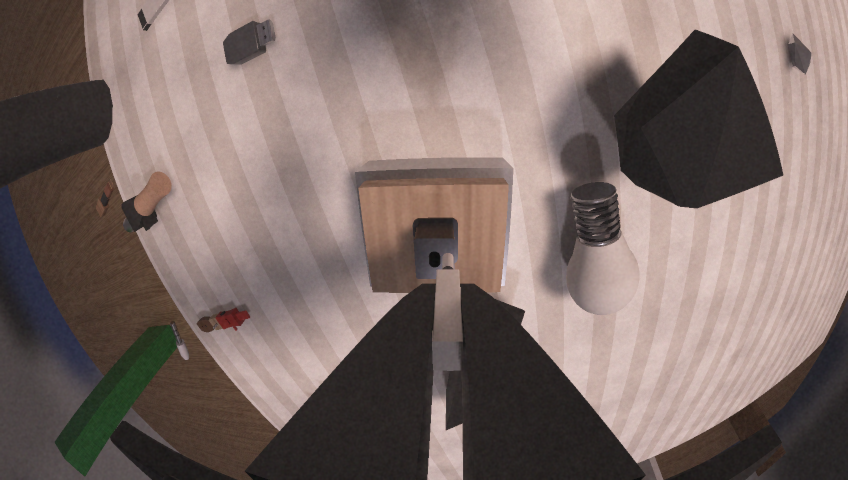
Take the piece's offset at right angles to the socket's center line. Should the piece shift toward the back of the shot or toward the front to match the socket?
Toward the back
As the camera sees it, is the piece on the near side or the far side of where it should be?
the near side
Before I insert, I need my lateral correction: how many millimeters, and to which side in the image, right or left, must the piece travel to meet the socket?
5.1 mm, left
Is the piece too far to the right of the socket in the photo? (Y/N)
Y
